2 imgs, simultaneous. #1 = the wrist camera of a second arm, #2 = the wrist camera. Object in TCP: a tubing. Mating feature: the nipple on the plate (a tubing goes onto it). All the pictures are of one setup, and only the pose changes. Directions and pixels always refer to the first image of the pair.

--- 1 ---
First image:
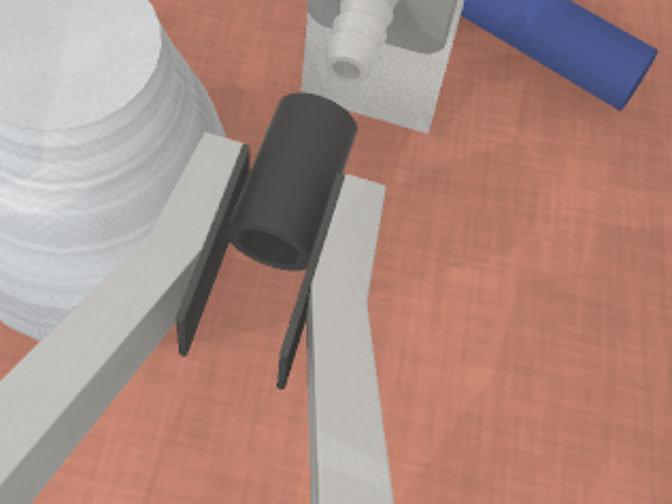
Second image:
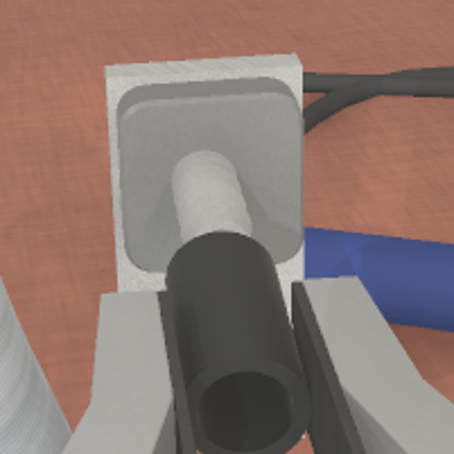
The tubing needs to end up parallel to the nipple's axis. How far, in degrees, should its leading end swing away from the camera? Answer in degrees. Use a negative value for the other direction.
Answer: 2

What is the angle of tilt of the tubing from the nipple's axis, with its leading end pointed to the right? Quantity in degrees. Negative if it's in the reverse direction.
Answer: 1

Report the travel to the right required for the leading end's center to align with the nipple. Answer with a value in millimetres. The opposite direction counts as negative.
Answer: 2.1
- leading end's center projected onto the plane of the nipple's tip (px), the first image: [338, 57]
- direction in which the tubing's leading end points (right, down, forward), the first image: [0.34, -0.74, 0.58]

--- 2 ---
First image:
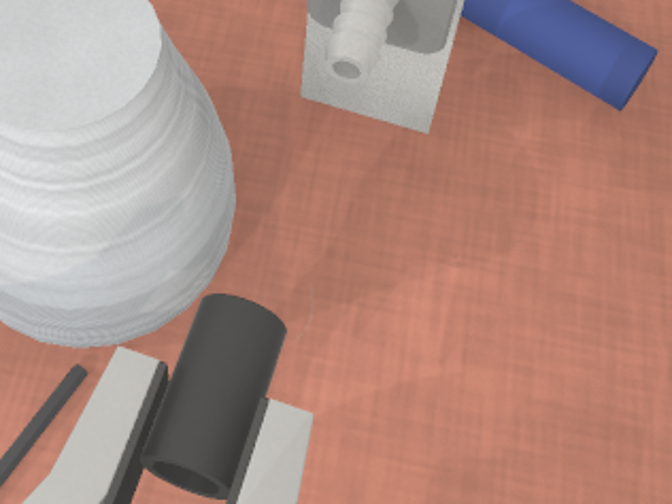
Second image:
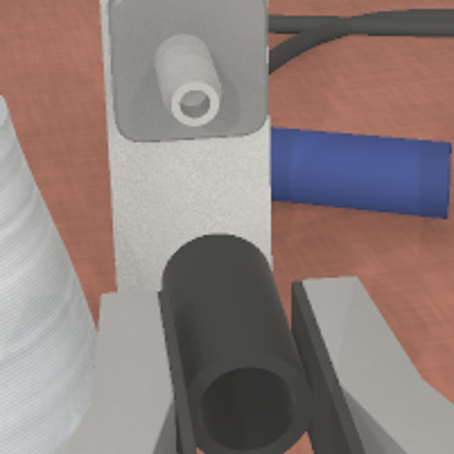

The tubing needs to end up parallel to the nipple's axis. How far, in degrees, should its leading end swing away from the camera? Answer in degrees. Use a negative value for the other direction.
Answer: 0

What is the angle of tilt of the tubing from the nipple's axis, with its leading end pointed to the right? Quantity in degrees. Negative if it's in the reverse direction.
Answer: 0

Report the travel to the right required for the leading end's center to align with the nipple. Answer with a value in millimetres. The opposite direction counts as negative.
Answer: 2.8
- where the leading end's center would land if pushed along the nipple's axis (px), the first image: [328, 76]
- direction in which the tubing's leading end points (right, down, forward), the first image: [0.32, -0.73, 0.60]

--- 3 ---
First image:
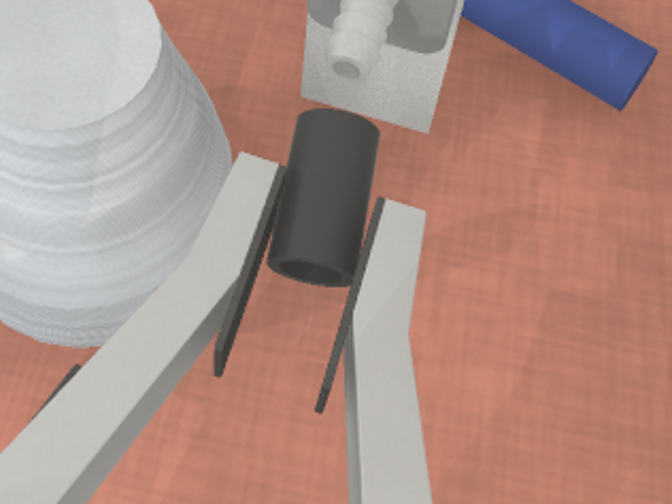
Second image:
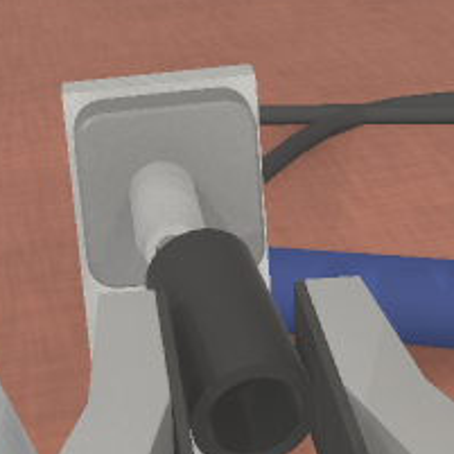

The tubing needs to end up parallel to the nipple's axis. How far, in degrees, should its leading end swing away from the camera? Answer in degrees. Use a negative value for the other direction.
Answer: 8

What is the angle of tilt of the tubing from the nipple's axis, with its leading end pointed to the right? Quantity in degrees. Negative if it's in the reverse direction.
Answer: -7

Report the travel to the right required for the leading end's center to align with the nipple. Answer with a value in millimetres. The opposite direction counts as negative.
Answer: -2.0
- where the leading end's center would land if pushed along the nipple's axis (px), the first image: [360, 60]
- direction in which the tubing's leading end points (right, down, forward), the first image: [0.21, -0.85, 0.49]

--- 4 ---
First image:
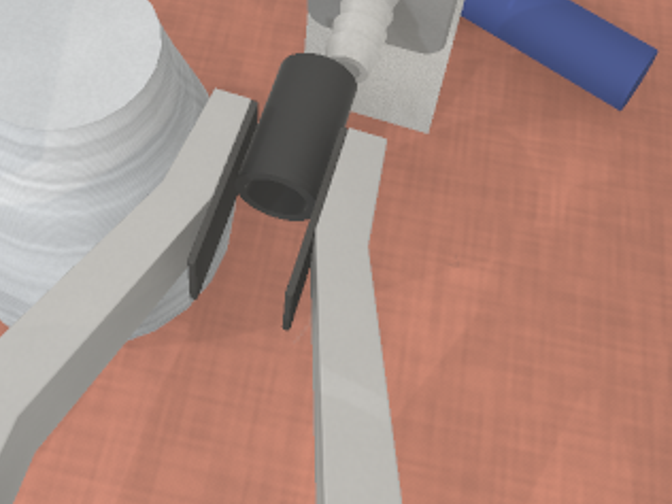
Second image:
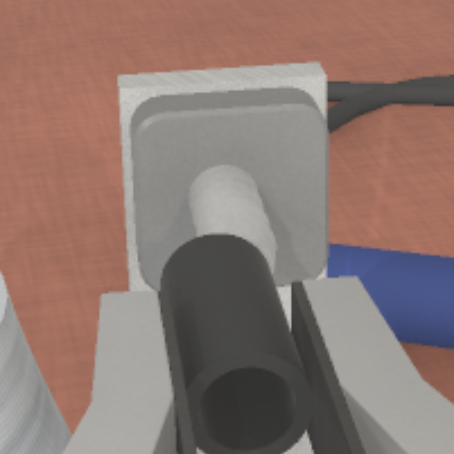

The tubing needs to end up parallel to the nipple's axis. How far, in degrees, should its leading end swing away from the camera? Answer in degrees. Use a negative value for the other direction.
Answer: 0

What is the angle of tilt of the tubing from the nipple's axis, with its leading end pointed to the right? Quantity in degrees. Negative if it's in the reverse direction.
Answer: 0

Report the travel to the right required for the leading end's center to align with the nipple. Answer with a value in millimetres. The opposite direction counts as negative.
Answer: 4.4
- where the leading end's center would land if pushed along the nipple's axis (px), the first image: [324, 63]
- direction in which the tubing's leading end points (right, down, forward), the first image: [0.32, -0.73, 0.60]

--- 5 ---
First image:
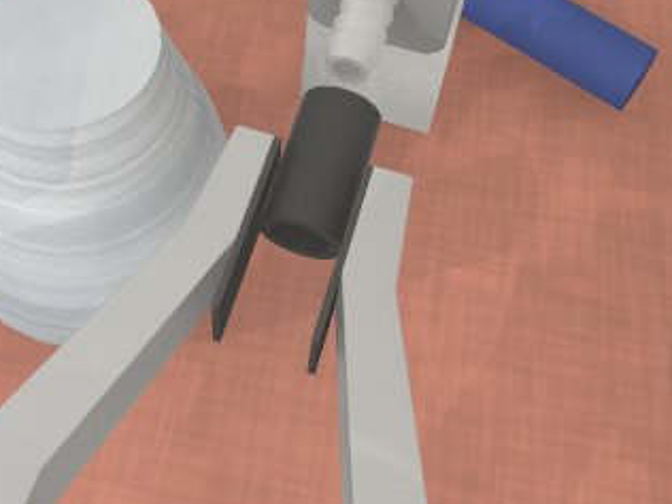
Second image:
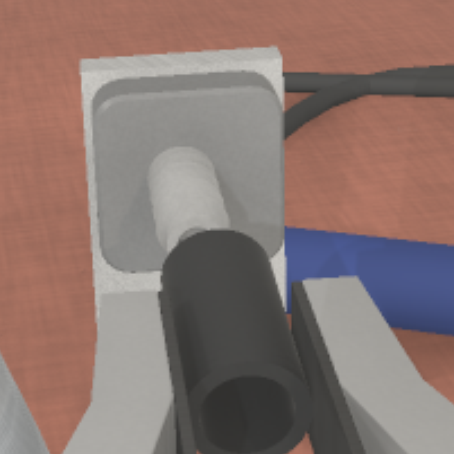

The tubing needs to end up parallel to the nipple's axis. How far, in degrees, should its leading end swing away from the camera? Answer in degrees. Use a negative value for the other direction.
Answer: 4

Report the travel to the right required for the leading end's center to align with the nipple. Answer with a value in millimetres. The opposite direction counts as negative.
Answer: -1.6
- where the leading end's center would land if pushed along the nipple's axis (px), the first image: [354, 72]
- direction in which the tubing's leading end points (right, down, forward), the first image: [0.32, -0.77, 0.55]

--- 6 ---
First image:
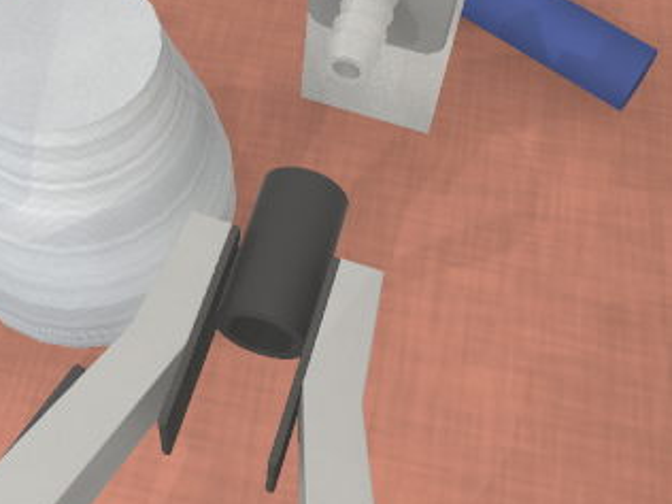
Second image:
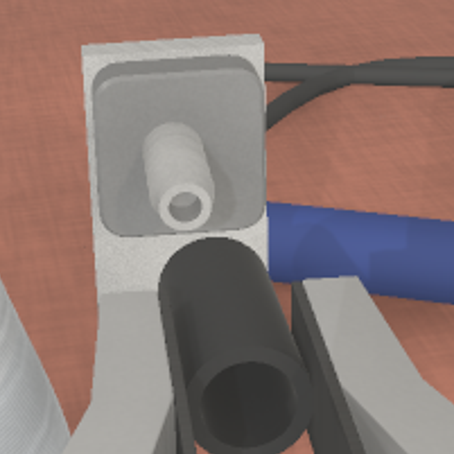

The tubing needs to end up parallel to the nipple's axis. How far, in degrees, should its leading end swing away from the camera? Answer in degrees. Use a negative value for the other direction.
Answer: -3

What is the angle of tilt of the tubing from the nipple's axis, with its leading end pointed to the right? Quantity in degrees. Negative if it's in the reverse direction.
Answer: -1

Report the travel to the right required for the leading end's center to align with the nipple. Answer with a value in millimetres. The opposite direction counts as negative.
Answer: -0.3
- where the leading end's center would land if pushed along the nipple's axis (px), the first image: [351, 59]
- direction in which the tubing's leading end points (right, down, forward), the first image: [0.30, -0.71, 0.64]
